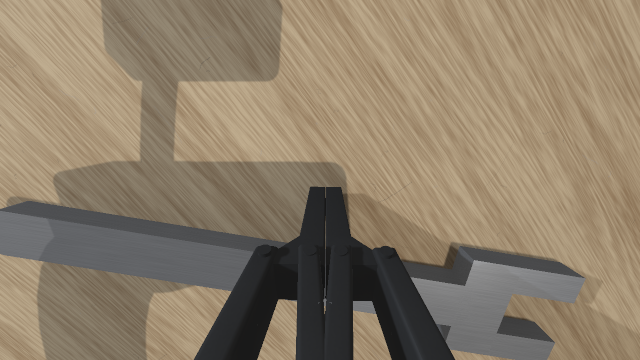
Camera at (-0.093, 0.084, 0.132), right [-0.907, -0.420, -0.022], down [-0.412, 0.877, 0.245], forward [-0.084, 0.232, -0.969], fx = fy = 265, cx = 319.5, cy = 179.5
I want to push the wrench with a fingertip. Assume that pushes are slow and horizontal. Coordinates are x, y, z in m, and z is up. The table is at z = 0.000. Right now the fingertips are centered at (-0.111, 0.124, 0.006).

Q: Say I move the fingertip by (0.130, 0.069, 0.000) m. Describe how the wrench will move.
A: It slides along with almost no turn.

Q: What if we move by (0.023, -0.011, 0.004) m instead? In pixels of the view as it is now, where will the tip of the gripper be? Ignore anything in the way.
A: (291, 165)

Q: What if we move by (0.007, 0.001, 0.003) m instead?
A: (311, 201)

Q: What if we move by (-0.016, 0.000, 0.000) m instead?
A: (353, 215)

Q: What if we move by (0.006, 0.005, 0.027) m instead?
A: (306, 229)
